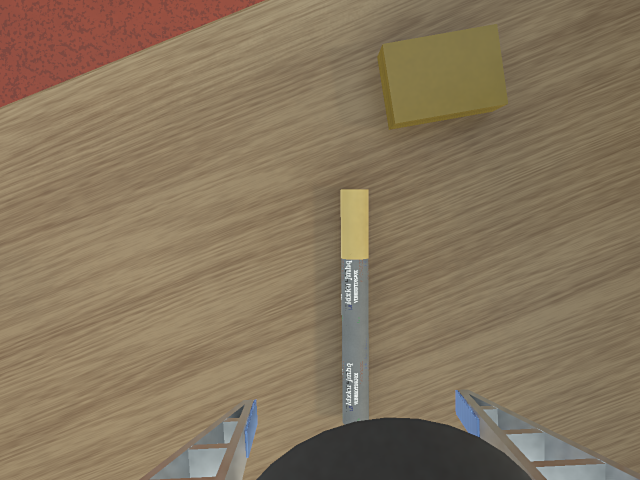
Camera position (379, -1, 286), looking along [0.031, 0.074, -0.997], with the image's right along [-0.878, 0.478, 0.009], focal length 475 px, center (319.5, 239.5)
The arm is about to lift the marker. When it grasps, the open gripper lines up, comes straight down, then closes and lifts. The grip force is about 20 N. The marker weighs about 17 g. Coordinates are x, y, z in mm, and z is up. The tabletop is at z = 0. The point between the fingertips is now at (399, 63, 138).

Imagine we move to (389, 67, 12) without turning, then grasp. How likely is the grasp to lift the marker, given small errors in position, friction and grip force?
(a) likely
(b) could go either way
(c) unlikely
b

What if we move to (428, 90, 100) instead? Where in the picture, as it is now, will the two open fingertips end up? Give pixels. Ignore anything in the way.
(238, 459) and (395, 451)

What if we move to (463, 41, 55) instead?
(144, 360) and (273, 354)

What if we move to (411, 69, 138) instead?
(233, 444) and (431, 435)

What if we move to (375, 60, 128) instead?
(318, 359) and (505, 350)

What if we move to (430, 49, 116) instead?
(172, 394) and (346, 385)

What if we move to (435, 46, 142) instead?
(127, 425) and (332, 415)

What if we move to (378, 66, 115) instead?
(319, 363) and (492, 355)

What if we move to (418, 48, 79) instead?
(218, 344) and (362, 337)
